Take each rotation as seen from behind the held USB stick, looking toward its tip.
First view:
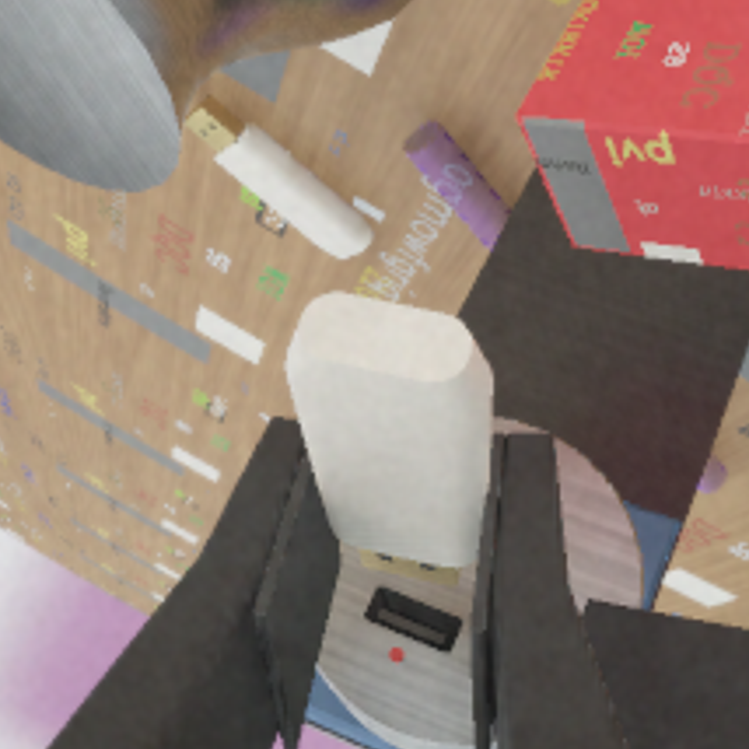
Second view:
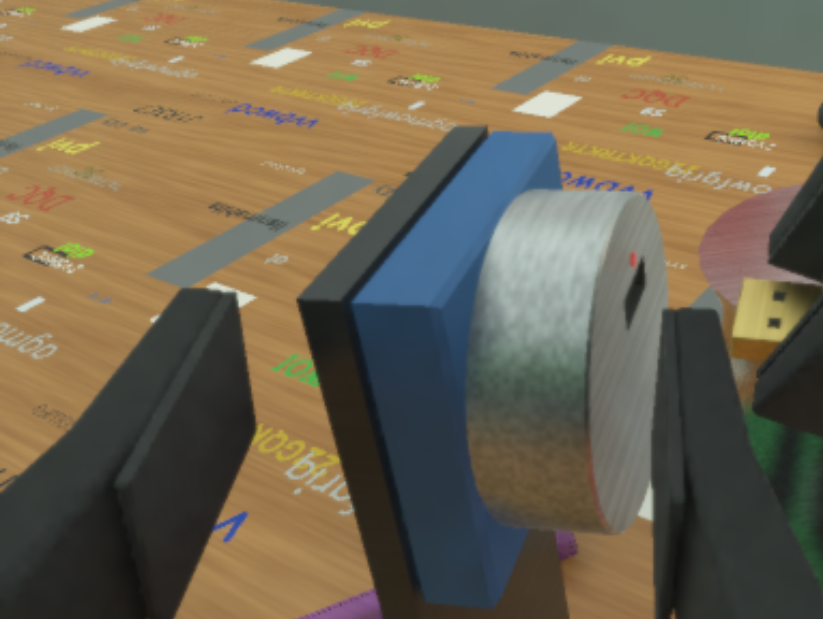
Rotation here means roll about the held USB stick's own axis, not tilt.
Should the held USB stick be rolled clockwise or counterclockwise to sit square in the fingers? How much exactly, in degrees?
8.2° counterclockwise
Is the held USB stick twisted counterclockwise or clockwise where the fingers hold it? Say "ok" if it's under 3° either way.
Clockwise
